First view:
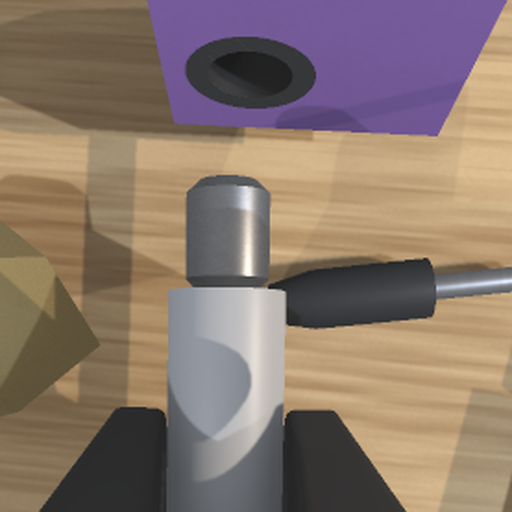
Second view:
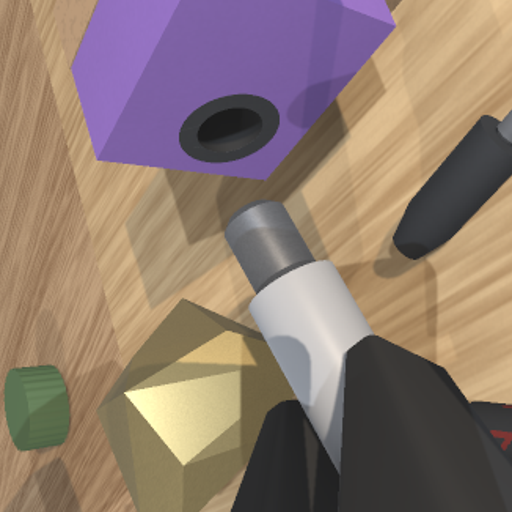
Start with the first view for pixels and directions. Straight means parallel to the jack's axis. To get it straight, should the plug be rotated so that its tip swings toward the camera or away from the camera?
Away from the camera
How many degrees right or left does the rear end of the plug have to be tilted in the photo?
4° left.
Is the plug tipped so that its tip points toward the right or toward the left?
Its tip points toward the left.
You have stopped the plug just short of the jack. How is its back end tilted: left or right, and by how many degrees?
Right, 4°
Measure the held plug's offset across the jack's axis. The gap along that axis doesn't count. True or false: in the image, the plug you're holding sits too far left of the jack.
True
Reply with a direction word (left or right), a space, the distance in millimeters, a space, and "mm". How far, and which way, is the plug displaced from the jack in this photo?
left 2 mm
